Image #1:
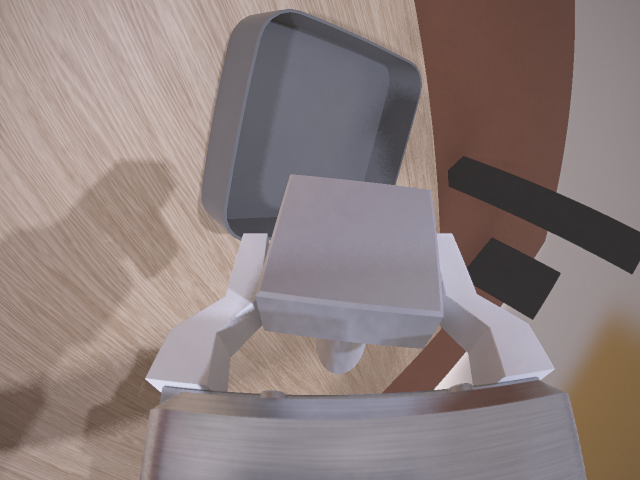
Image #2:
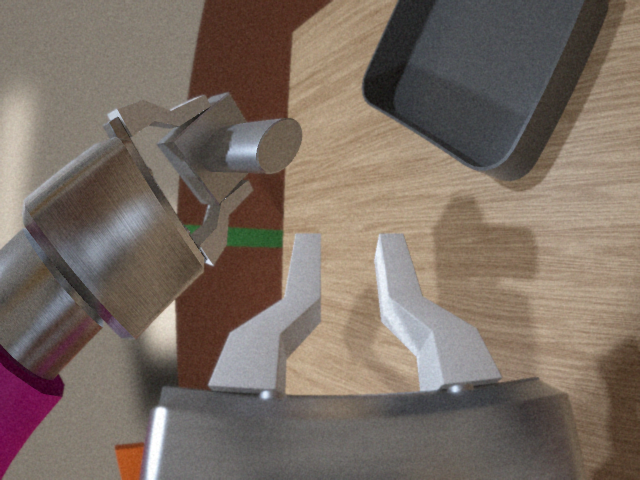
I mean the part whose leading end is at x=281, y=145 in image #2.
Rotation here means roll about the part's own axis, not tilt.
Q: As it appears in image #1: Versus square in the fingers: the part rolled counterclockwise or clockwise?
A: clockwise

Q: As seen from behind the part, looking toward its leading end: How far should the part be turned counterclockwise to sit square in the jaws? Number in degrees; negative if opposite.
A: 8

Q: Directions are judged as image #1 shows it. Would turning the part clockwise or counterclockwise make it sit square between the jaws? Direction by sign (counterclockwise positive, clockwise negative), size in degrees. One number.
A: 8

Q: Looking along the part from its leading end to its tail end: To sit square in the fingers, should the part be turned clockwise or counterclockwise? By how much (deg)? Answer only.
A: 8° clockwise
